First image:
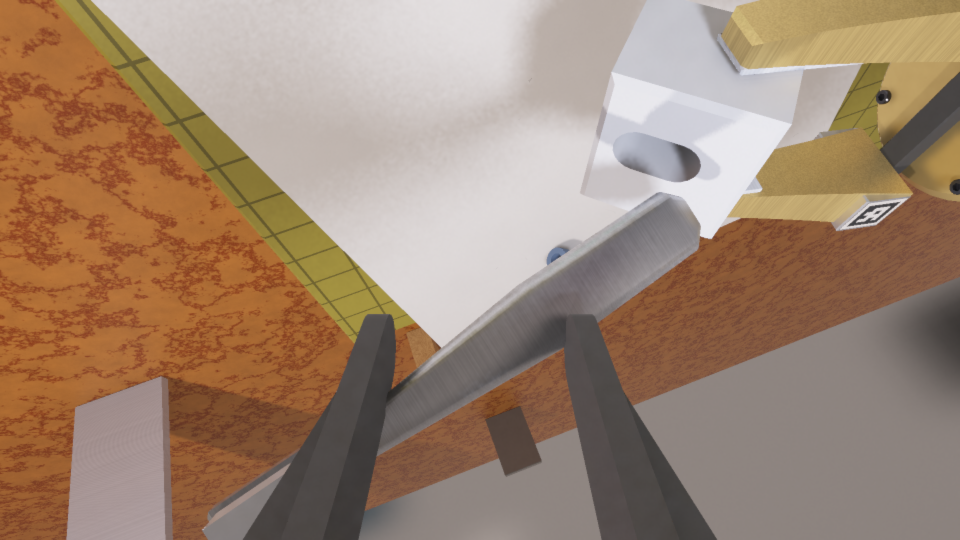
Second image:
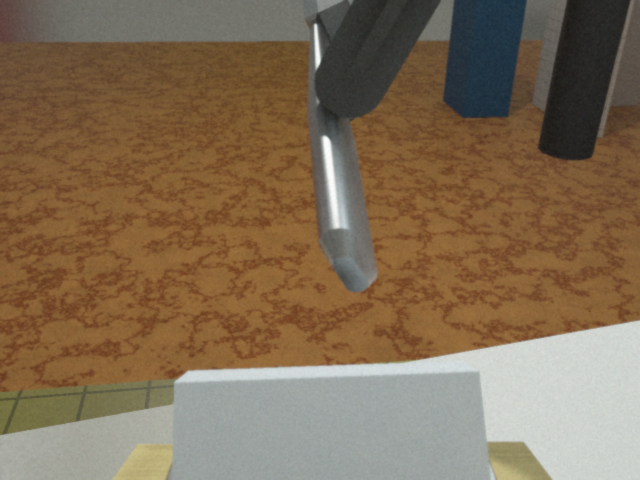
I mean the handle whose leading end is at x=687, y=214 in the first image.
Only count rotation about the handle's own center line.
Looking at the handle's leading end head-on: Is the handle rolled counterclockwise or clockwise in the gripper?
counterclockwise

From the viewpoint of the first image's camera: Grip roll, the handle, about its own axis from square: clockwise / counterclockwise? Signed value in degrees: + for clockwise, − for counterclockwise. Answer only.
+24

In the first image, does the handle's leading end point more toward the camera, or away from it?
away

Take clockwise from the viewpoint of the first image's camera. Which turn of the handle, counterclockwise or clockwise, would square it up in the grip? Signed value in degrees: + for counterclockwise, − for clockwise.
+24

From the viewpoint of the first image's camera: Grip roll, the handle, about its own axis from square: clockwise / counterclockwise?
clockwise
